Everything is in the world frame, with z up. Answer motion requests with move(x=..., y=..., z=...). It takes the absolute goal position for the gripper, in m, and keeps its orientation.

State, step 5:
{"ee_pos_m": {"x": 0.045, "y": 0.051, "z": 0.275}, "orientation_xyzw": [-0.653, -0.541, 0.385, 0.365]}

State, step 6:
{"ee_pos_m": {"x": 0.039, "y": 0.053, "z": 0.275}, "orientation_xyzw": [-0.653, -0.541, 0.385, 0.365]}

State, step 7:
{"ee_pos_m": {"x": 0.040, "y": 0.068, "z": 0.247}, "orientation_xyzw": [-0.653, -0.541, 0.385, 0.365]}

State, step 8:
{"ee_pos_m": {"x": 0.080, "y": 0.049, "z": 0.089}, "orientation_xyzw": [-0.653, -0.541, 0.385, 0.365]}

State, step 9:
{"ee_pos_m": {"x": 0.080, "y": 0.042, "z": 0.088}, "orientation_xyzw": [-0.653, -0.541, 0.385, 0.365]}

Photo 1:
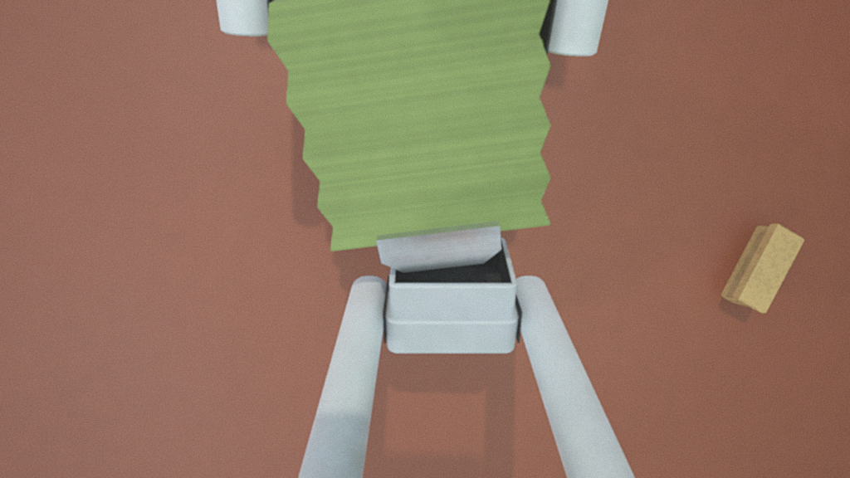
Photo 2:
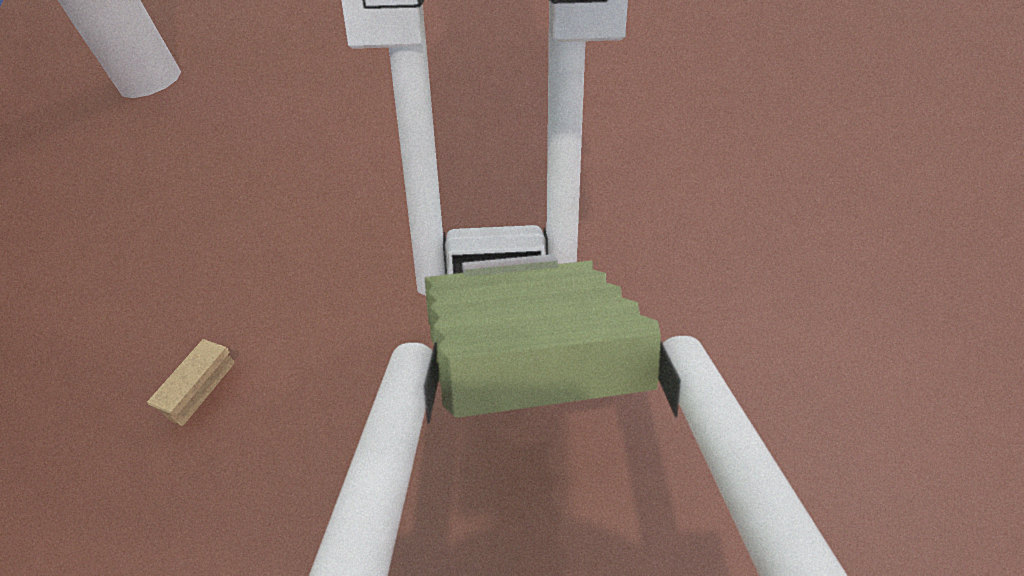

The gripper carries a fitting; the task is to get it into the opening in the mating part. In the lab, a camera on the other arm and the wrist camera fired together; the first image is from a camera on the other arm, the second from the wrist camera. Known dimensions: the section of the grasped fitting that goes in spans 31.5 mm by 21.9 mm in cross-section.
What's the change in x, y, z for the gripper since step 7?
{"x": 0.040, "y": -0.026, "z": -0.159}
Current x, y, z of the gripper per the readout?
{"x": 0.080, "y": 0.042, "z": 0.088}
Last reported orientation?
[-0.653, -0.541, 0.385, 0.365]
